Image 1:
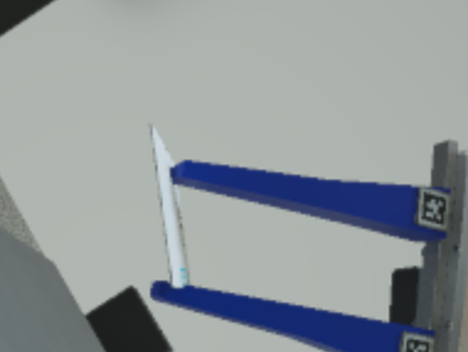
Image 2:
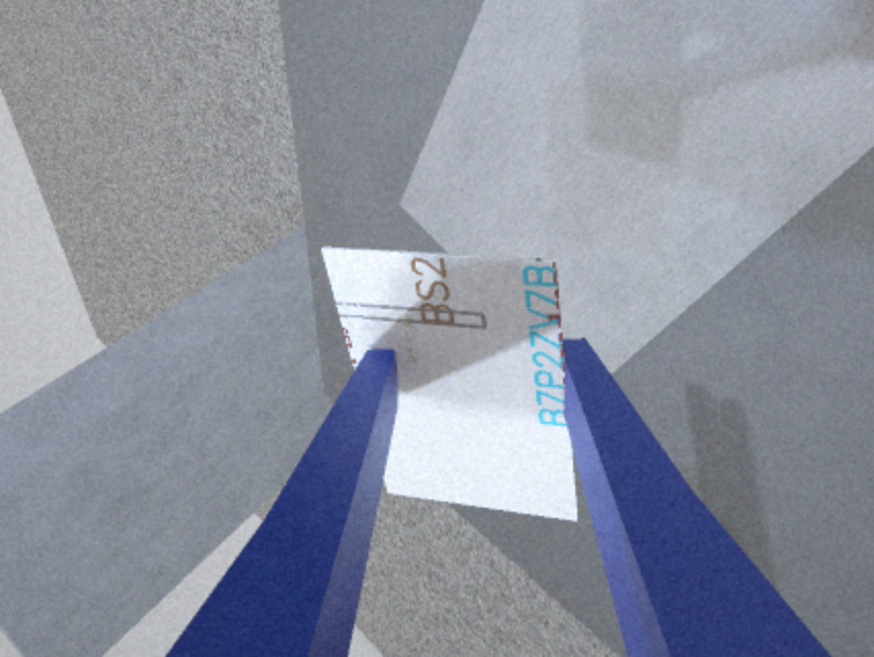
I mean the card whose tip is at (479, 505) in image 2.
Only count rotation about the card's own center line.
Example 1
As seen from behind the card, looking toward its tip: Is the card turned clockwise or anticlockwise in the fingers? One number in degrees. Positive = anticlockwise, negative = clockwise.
-16
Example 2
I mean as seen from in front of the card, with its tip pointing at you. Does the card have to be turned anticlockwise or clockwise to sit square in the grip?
Clockwise
